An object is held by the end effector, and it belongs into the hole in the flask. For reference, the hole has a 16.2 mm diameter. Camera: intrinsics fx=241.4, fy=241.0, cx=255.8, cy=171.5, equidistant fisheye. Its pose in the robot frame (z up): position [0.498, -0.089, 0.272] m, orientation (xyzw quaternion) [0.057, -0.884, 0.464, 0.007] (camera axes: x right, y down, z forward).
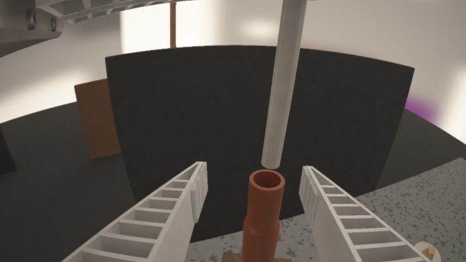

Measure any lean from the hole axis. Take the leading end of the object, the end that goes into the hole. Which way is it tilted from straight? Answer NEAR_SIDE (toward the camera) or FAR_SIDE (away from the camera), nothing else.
FAR_SIDE
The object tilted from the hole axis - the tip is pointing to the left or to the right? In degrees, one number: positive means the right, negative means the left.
-2
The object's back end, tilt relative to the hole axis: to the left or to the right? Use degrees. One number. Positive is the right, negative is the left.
2
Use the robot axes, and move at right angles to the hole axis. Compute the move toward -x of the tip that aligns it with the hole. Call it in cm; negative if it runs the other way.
-0.08
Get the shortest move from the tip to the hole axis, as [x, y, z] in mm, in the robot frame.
[0.8, 0.2, 0.0]
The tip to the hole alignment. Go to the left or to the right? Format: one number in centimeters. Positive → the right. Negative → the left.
-0.08
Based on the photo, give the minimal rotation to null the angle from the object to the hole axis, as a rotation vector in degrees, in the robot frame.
[2, 2, 0]
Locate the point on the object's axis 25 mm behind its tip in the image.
x=276, y=122
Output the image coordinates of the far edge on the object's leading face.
x=270, y=158
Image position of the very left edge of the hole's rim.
x=253, y=177
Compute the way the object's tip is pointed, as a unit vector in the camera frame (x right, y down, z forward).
[-0.10, 0.79, 0.60]
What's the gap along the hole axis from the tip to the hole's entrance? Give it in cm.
1.08 cm
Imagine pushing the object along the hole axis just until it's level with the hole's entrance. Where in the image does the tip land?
x=268, y=179
